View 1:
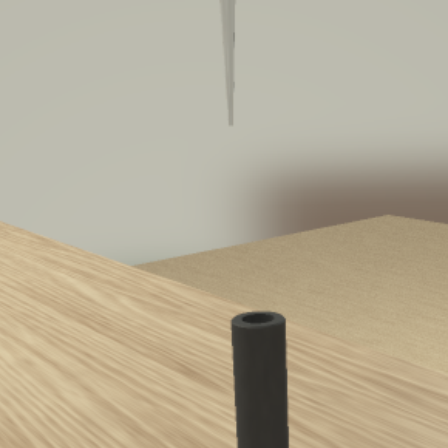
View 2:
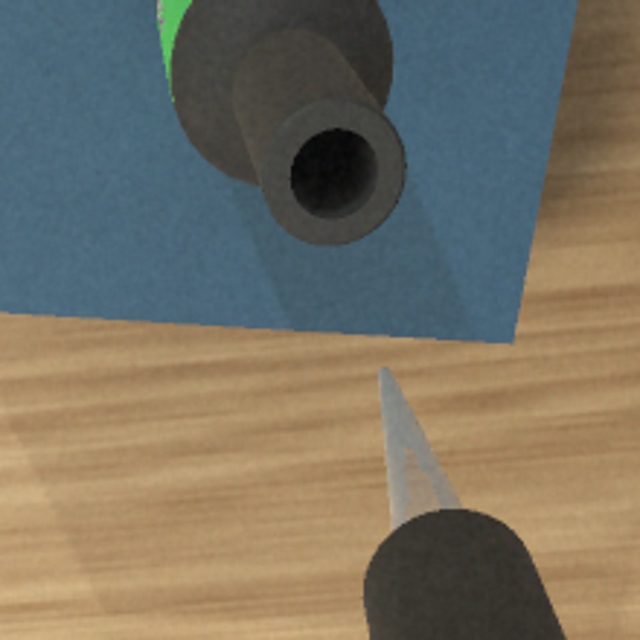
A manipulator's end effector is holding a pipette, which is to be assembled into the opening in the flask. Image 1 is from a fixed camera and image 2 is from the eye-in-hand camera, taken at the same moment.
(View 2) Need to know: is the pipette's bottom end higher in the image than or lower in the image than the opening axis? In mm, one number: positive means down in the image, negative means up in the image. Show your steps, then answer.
Tip at (384, 373), opening at (334, 174)
Gap along the axis ≈ 49.4 mm
Pushed straight in, it lands at (319, 223)
Its miss has a component of 49.5 px down in the image
Scale that way ≈ 10.2 px/mm
Offset = 49.5 / 10.2 = 4.9 mm
Final answer: 4.9

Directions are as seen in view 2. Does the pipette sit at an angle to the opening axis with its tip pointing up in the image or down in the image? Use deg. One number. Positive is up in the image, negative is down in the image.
-3

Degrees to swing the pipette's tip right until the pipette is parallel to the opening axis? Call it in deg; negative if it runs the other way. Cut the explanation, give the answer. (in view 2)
-4

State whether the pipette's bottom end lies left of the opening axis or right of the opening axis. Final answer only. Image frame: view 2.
left

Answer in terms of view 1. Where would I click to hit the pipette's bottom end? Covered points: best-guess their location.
(230, 125)

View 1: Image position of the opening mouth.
(258, 318)

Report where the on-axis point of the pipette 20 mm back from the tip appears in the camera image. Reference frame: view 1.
(228, 37)

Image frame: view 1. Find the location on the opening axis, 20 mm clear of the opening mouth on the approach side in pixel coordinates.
(255, 243)

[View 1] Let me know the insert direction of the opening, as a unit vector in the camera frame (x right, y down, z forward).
[0.06, 0.94, 0.35]

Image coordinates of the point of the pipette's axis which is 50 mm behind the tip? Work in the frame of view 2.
(453, 605)

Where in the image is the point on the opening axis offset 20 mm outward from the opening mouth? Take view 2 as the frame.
(358, 221)

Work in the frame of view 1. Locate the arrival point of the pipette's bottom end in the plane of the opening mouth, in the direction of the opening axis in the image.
(239, 320)
